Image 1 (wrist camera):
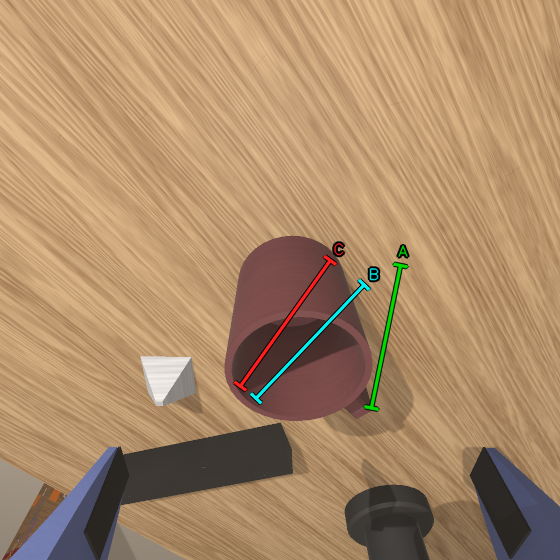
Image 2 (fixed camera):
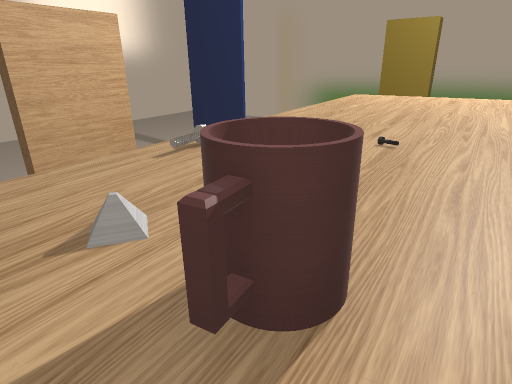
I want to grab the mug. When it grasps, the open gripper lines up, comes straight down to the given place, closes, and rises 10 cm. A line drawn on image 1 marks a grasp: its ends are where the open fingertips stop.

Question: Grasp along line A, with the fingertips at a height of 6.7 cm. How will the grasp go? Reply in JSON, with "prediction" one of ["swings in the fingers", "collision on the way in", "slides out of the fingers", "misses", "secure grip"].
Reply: {"prediction": "collision on the way in"}
